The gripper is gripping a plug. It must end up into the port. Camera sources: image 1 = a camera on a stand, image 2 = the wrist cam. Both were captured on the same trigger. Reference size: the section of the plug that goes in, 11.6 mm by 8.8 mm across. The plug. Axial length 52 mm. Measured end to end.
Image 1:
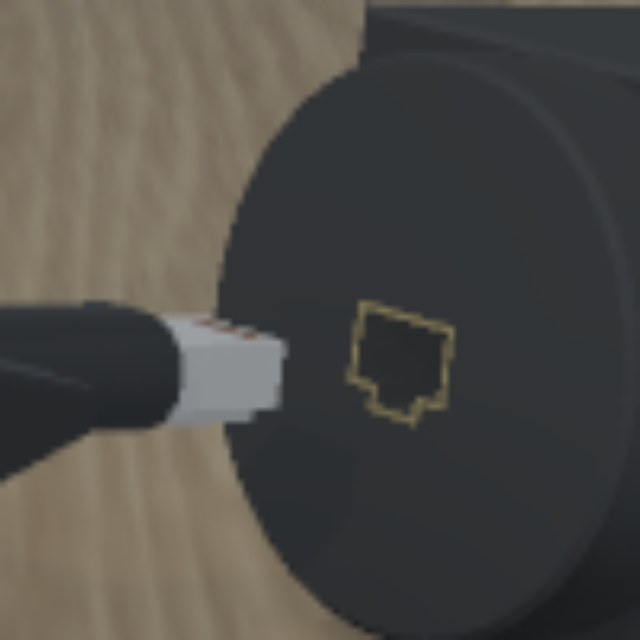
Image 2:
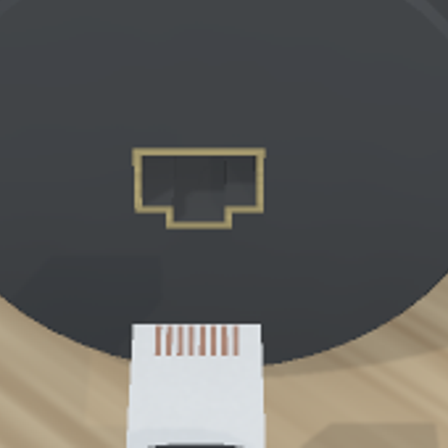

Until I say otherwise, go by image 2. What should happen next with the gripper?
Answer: It's lined up and straight, so slide it straight in.
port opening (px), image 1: (401, 355)
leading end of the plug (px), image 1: (242, 361)
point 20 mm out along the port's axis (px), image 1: (259, 359)
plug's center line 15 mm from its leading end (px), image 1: (131, 365)
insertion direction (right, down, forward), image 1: [0.73, 0.05, 0.68]
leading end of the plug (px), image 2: (197, 347)
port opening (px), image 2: (198, 180)
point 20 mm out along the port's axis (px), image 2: (197, 327)
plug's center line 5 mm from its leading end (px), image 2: (196, 391)
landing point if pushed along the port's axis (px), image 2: (198, 182)
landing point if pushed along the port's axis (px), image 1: (400, 356)
